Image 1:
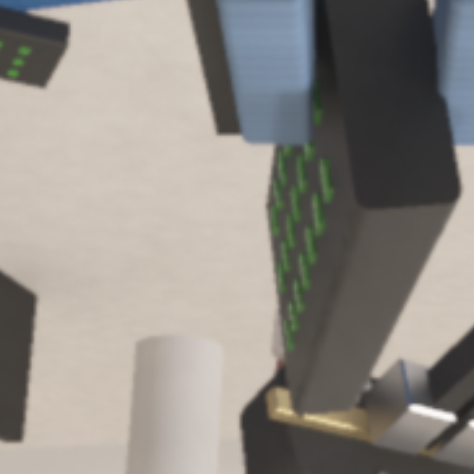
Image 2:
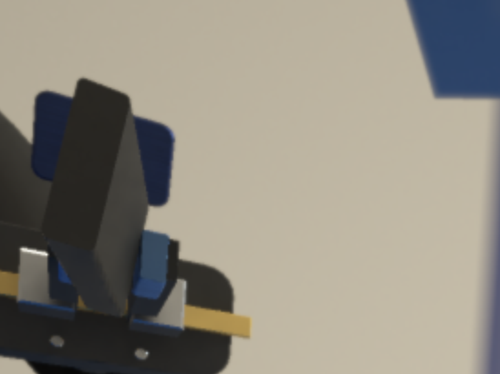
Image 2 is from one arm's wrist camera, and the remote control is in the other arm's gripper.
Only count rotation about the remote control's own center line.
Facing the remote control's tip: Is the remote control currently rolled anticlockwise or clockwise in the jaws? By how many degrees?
8 degrees clockwise
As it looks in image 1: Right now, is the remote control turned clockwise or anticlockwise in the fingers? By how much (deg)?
8 degrees anticlockwise
